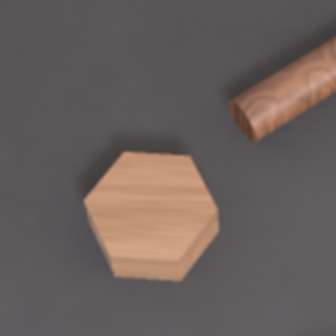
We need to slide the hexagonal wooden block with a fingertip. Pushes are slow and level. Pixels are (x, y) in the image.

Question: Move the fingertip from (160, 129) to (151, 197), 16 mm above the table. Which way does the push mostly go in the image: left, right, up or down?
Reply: down

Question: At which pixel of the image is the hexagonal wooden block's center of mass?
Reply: (152, 216)

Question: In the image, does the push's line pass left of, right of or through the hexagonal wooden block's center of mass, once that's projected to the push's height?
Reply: Through it

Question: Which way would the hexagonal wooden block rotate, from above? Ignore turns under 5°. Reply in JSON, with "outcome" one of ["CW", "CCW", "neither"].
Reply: {"outcome": "neither"}
